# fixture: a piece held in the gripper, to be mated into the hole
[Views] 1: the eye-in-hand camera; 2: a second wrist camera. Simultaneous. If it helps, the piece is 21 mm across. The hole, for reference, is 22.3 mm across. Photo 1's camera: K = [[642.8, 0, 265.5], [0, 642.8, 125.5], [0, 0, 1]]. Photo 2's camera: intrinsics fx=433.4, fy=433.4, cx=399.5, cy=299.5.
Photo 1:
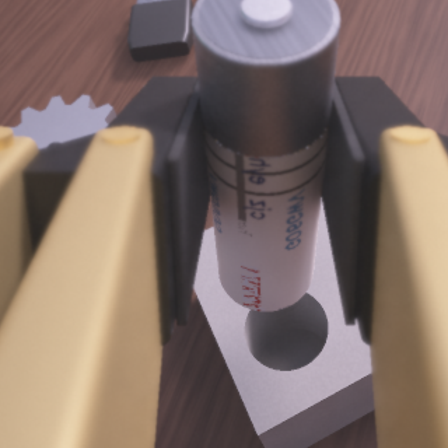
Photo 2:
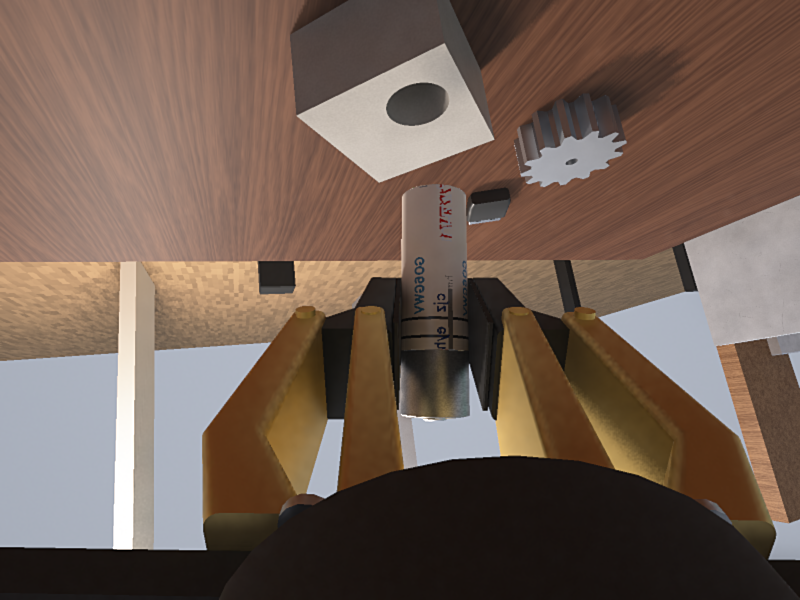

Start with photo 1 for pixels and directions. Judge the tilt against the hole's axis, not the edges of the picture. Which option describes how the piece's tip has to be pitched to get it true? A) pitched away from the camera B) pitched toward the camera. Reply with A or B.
A
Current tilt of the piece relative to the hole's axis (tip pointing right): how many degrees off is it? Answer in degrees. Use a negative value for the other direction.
-8.5
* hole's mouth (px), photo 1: [286, 327]
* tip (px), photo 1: [266, 268]
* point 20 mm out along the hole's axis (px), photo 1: [276, 296]
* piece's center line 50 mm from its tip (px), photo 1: [266, 111]
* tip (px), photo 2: [433, 196]
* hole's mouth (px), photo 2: [417, 105]
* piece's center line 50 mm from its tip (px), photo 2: [434, 349]
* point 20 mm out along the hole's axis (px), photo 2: [425, 156]
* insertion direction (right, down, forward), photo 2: [-0.13, -0.96, 0.23]
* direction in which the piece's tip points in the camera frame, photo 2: [0.01, -0.99, 0.17]
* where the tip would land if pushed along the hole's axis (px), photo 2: [419, 105]
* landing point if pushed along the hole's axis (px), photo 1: [284, 328]
